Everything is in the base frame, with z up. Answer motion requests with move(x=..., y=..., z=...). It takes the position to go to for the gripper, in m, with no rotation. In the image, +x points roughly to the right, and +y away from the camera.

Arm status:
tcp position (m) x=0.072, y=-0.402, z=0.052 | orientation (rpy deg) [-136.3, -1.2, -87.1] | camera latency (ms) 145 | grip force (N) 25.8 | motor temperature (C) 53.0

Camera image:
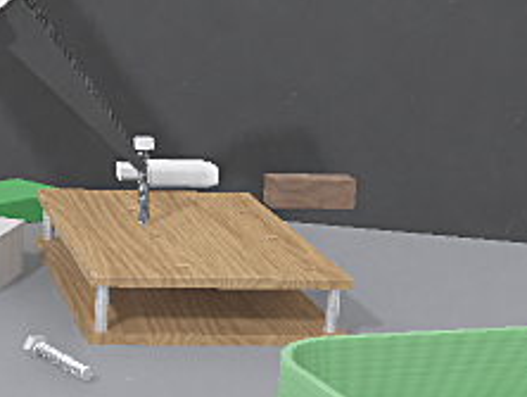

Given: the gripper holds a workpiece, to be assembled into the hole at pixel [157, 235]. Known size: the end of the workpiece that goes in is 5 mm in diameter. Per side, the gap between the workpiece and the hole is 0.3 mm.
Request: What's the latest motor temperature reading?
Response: 53.0 C
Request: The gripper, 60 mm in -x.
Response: move(x=0.012, y=-0.402, z=0.052)
